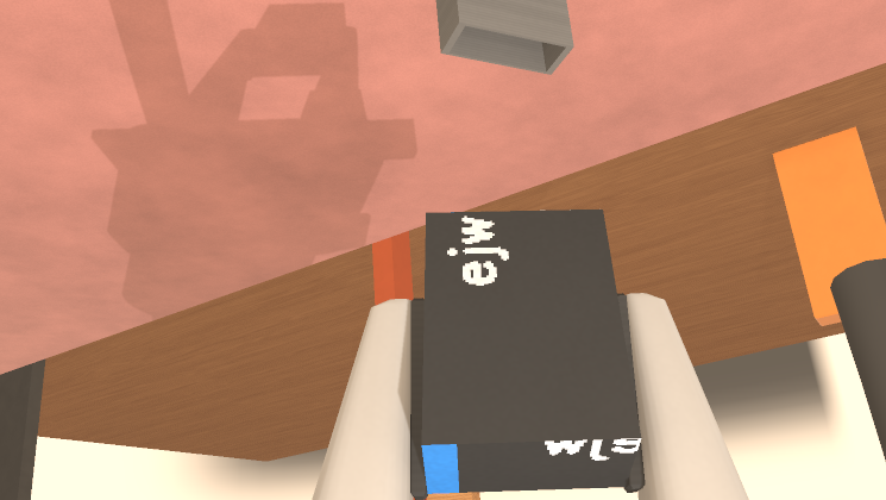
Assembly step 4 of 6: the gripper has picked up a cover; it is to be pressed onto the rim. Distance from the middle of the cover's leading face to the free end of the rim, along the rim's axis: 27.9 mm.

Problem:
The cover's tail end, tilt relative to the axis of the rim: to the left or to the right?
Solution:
left
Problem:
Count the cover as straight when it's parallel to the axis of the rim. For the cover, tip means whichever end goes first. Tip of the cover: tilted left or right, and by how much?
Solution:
Right by 2°
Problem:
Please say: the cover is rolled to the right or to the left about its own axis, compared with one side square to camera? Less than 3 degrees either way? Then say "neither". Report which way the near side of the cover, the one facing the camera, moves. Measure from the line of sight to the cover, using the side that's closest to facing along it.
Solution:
right
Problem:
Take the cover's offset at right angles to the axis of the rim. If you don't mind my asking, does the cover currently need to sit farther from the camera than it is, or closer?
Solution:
closer
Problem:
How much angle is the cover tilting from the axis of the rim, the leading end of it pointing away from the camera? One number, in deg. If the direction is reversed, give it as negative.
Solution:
+17
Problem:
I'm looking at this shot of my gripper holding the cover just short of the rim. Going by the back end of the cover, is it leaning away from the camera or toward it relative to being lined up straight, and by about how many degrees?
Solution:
Toward the camera, 17°
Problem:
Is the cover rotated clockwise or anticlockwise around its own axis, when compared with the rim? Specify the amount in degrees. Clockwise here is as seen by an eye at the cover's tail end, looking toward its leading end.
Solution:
23 degrees anticlockwise
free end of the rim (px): [507, 50]
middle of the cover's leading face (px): [513, 240]
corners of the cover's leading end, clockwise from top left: [425, 211], [602, 207], [592, 266], [430, 270]
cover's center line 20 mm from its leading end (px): [522, 364]
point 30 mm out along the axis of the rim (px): [531, 239]
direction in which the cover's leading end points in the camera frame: [-0.04, -0.78, 0.63]
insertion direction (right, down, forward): [-0.10, -0.93, 0.37]
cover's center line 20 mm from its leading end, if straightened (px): [530, 382]
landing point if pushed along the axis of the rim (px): [493, 70]
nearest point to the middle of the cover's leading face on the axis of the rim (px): [530, 224]
